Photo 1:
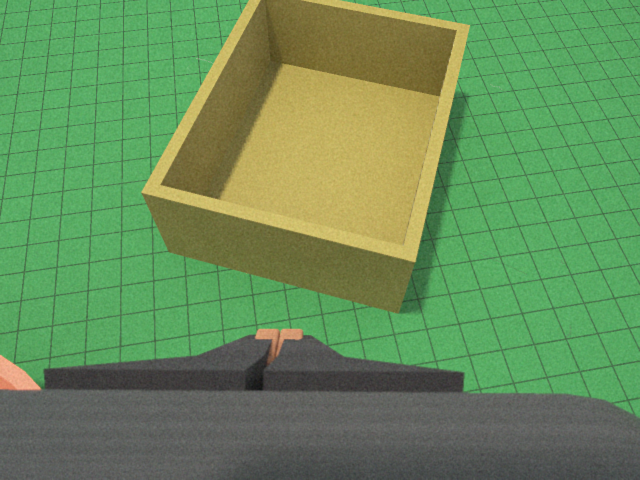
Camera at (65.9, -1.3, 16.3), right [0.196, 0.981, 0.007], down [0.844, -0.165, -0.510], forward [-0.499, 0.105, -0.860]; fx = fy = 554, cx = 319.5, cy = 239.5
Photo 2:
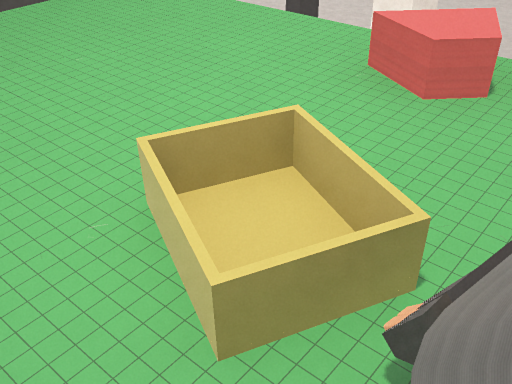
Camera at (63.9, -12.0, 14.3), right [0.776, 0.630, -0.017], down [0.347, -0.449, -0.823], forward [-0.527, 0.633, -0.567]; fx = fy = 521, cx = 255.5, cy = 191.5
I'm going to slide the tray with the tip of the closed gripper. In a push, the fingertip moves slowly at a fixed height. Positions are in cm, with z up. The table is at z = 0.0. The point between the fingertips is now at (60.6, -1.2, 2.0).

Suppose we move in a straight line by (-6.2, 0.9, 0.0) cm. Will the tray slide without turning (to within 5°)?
No
